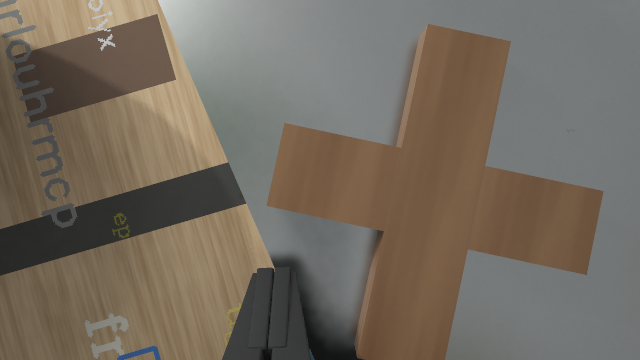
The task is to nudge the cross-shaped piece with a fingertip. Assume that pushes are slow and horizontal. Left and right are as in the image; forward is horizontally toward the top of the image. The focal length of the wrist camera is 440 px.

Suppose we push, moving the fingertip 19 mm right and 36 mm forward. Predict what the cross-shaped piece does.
It slides, and turns clockwise by about 15° (seen from above).

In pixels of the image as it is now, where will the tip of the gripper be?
(331, 178)

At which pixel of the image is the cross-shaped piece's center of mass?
(429, 198)

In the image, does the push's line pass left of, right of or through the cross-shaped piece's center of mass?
Left of it
